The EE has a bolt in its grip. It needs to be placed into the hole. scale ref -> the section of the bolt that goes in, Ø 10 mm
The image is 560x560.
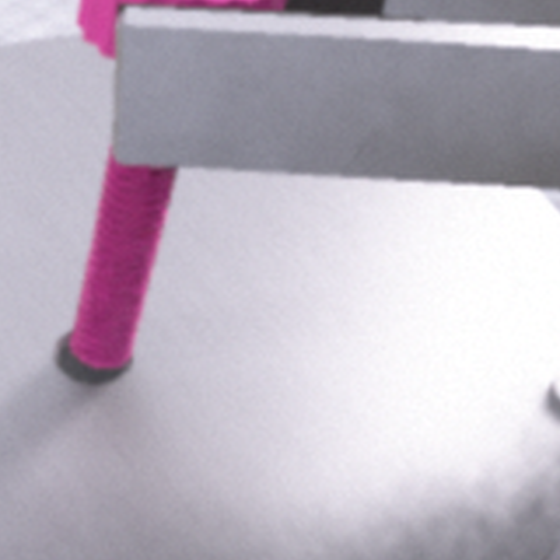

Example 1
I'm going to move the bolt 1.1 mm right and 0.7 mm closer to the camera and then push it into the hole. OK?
No. That move goes the wrong way. Tilt the bolt's upper end 6° left and 7° closer to the camera, pivoting on its tip. Shift the bolt 1.1 mm left and 0.7 mm closer to the camera. Then push it straight in.

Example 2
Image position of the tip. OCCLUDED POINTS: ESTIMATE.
(100, 348)

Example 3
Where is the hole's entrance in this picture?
(93, 355)

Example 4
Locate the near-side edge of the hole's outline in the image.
(90, 381)

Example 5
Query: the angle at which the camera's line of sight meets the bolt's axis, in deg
50

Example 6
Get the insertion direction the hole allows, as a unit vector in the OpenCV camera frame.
[-0.03, 0.64, 0.77]

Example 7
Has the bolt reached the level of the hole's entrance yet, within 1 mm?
yes

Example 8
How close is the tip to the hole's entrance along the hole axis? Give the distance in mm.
0.8 mm

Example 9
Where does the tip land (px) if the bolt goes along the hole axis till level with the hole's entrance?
(100, 352)

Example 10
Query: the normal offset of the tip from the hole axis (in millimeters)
1.3

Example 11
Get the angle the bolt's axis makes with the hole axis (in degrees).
9
